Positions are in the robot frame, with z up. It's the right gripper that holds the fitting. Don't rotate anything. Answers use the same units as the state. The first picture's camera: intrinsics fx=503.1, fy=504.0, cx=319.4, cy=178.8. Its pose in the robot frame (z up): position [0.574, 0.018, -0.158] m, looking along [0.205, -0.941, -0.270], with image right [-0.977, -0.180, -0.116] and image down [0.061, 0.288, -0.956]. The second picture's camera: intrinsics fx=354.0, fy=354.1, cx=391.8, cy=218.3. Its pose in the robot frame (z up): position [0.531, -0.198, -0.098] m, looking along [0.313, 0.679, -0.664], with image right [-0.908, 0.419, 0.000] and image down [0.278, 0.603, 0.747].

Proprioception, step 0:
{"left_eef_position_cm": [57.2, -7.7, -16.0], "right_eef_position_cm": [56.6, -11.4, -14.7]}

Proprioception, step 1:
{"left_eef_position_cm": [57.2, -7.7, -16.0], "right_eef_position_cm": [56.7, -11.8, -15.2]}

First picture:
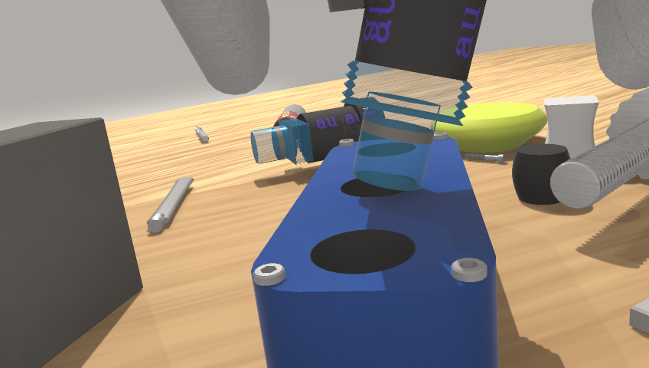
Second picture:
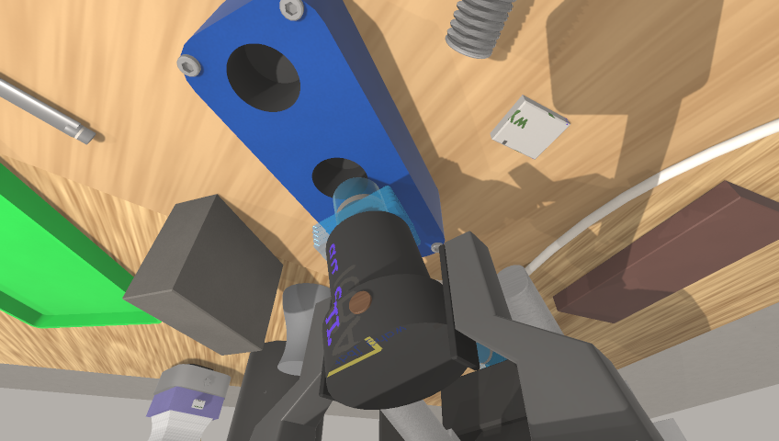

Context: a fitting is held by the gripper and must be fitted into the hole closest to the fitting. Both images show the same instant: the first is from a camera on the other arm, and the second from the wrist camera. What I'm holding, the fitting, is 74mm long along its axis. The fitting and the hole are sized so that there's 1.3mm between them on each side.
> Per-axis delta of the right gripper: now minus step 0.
[0.1, -0.4, -0.5]
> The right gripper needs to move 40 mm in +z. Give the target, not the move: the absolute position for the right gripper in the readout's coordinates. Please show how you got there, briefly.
Now at [56.7, -11.8, -15.2]
Move by [0.0, 0.0, 4.0]
x: 56.7 + 0.0 = 56.7
y: -11.8 + 0.0 = -11.8
z: -15.2 + 4.0 = -11.2
Answer: [56.7, -11.8, -11.2]
